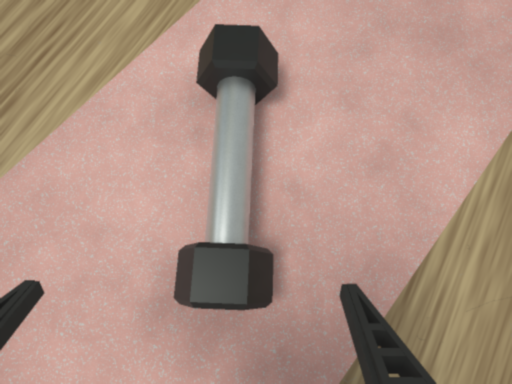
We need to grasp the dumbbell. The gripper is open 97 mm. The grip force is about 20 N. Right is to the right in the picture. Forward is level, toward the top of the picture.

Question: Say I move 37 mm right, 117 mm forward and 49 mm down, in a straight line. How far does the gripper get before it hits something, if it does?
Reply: All the way

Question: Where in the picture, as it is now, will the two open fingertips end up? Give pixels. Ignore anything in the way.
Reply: (199, 73) and (366, 75)

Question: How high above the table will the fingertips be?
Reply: 41 mm

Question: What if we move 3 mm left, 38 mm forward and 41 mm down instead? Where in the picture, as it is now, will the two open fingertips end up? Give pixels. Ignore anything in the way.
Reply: (106, 201) and (306, 203)

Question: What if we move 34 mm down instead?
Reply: (94, 284) and (319, 287)

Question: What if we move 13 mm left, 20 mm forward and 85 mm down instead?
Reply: (119, 248) and (279, 250)

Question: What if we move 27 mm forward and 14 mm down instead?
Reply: (78, 212) and (325, 215)

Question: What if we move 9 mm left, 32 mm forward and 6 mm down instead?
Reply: (46, 196) and (306, 199)

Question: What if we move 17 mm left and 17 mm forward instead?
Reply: (1, 233) and (285, 236)

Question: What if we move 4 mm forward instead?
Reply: (45, 273) and (339, 277)
